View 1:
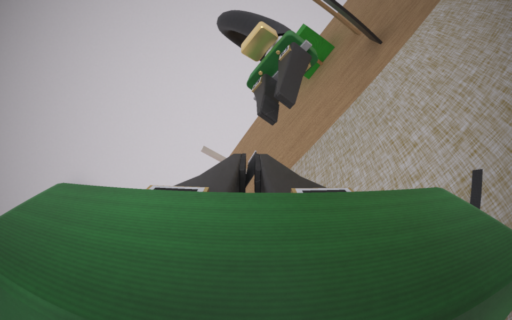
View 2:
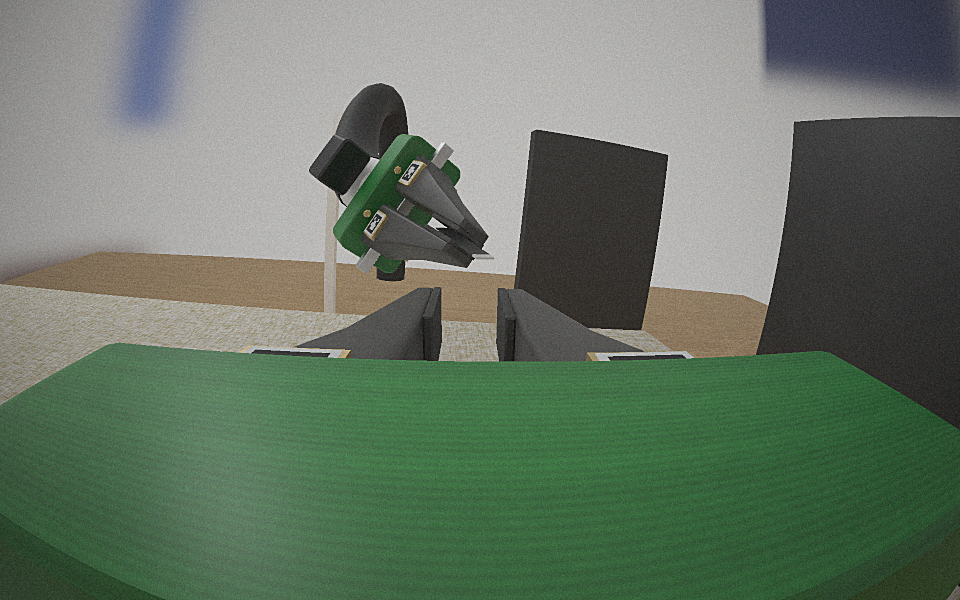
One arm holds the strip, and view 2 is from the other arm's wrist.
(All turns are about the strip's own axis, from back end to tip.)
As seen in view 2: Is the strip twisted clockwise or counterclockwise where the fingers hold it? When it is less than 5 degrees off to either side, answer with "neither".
counterclockwise
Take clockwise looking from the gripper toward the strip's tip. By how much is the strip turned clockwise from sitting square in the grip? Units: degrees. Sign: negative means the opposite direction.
31
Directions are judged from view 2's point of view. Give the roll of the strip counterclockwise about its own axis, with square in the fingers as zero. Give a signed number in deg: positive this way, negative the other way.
31
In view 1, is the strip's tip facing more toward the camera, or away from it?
away
